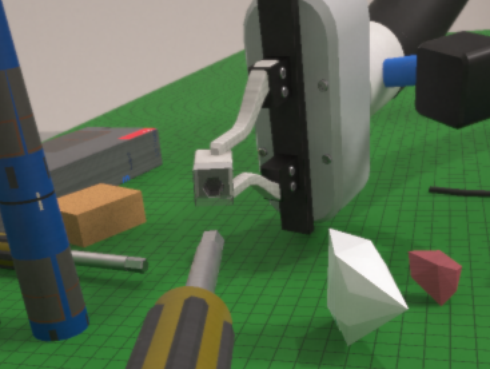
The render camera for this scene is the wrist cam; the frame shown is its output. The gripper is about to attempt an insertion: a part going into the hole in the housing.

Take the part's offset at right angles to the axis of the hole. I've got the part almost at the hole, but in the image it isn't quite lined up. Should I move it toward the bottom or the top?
bottom
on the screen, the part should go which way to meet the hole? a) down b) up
a
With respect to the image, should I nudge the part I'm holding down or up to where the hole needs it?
down
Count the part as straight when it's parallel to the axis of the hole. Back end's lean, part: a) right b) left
b
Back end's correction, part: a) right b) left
a
